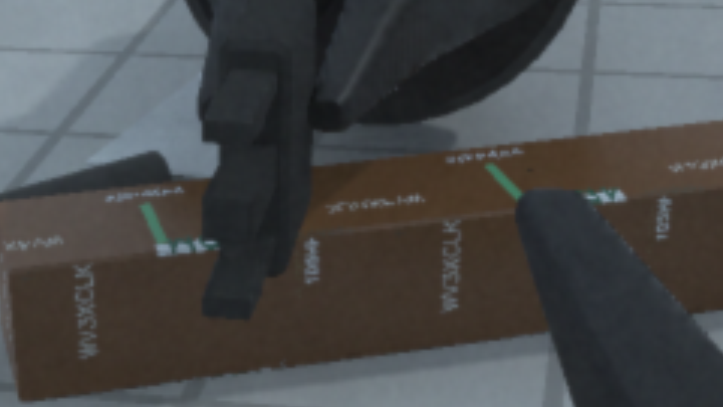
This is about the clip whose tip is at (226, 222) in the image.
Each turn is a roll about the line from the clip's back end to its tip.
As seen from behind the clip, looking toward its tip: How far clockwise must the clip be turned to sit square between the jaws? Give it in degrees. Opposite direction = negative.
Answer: 2

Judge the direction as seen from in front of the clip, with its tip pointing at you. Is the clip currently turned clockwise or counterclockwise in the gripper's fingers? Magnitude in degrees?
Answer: 2° clockwise

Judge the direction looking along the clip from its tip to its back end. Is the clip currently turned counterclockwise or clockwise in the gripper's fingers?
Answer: Clockwise
